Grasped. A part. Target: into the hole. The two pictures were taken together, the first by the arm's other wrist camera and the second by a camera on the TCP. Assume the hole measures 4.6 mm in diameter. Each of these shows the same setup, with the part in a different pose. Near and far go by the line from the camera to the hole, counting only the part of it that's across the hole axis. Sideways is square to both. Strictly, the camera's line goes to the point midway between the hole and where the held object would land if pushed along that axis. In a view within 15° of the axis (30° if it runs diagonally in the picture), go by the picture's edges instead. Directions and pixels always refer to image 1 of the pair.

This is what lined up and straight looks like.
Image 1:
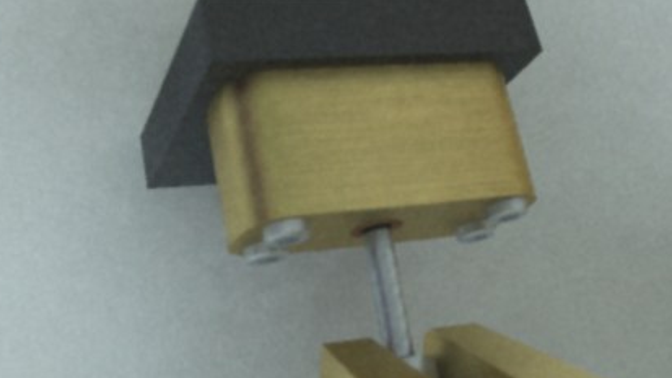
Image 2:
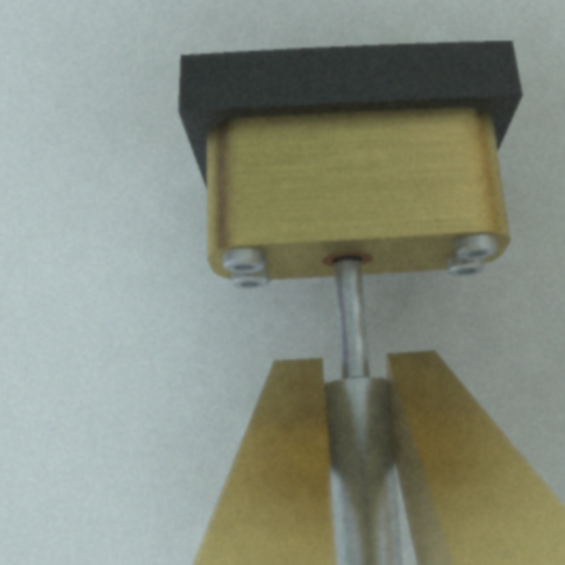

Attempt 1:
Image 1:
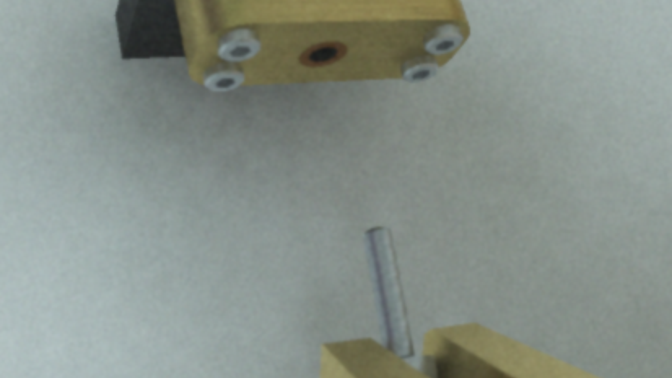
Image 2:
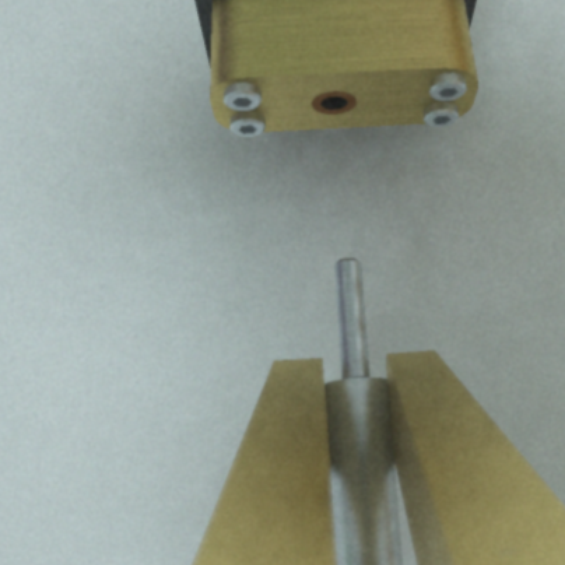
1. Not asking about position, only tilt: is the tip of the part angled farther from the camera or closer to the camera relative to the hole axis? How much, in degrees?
2 degrees closer
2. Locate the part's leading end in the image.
(376, 229)
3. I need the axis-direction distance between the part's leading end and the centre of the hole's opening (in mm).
28.4

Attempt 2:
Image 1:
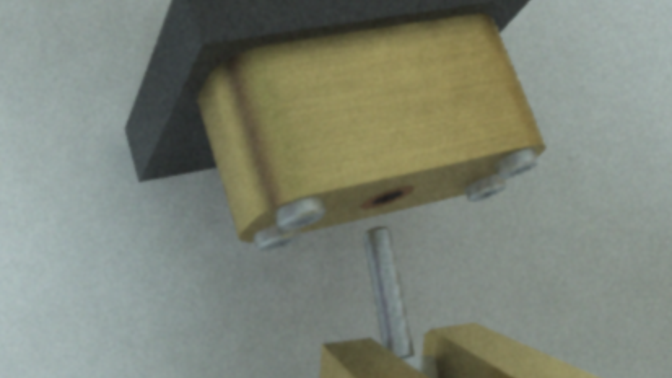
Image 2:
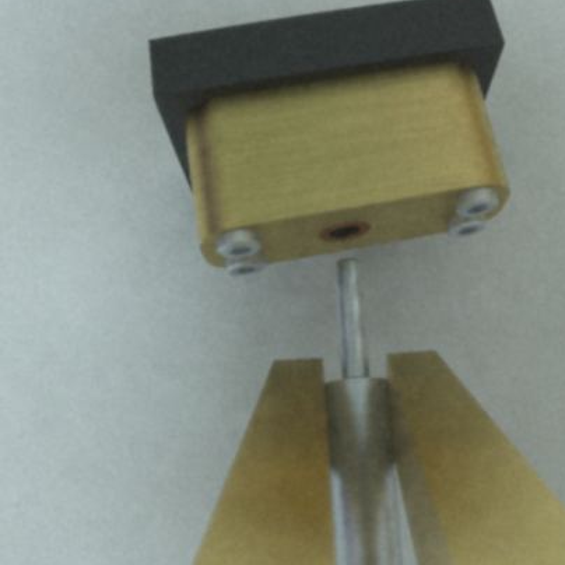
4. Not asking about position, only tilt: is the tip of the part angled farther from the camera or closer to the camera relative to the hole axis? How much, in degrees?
3 degrees farther
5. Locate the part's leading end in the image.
(376, 229)
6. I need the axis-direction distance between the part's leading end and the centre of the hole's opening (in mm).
2.5
